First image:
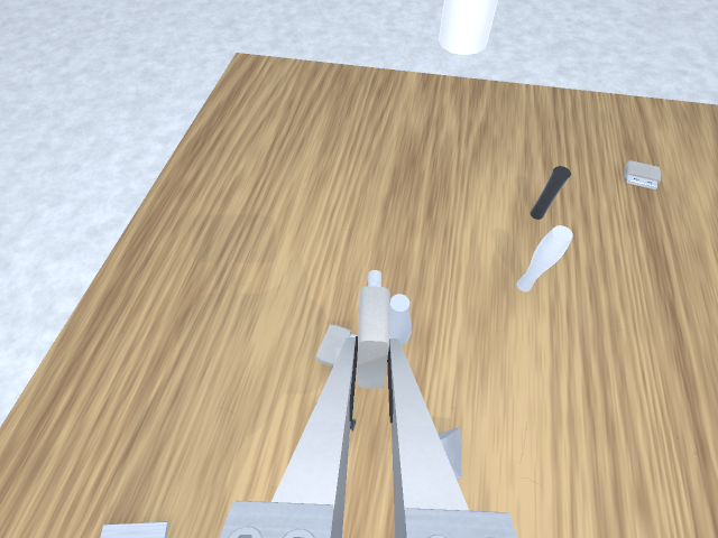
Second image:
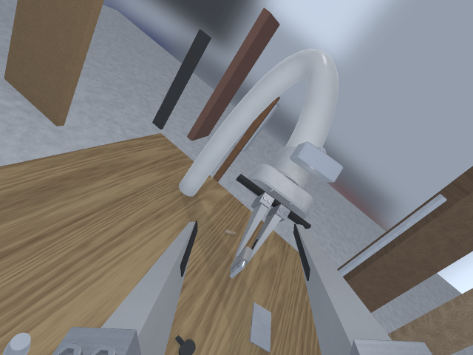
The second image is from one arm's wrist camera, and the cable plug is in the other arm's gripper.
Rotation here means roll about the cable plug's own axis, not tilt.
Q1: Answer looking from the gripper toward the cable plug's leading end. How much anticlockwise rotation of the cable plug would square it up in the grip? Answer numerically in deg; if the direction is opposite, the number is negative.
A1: +1.6
